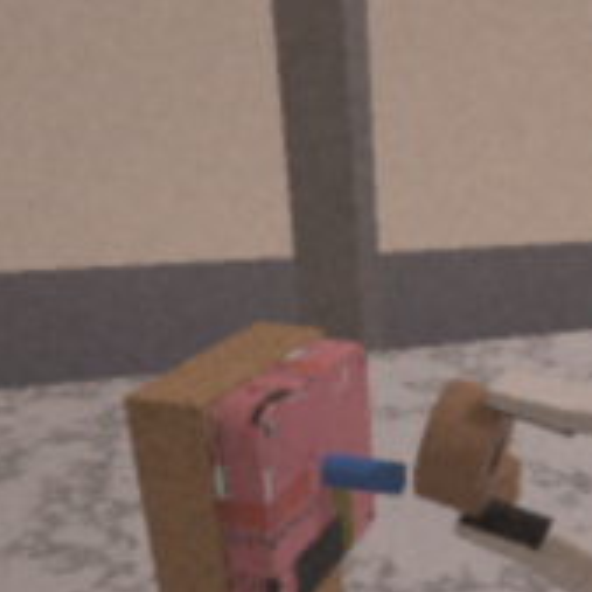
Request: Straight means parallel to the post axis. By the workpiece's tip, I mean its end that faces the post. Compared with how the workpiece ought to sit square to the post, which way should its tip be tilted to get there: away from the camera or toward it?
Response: Away from the camera
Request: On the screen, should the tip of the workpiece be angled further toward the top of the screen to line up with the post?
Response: No
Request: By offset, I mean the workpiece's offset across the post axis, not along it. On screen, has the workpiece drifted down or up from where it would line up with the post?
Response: Up
